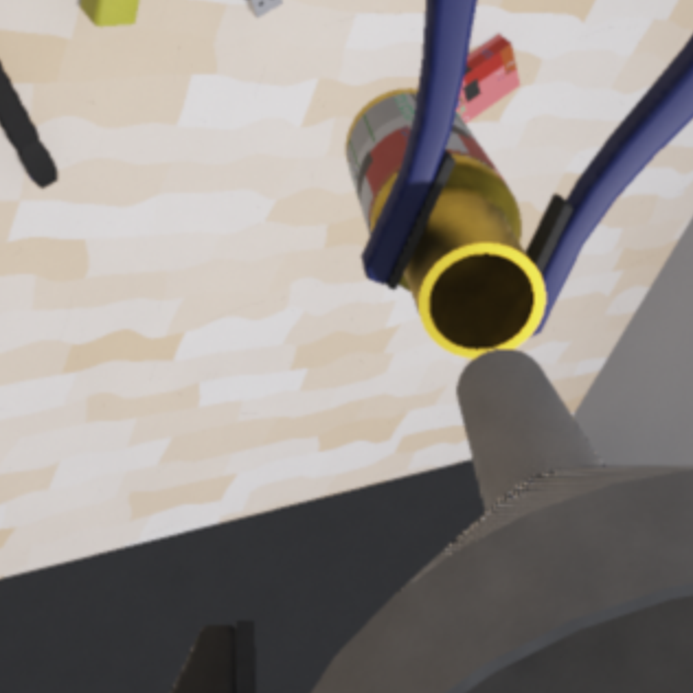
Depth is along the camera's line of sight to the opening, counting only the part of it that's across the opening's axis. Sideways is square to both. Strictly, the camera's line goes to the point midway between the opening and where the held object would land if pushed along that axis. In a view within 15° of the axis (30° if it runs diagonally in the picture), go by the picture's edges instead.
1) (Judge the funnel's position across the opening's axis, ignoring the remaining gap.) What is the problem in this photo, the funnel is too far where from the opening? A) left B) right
A

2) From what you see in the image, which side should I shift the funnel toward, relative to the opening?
The right
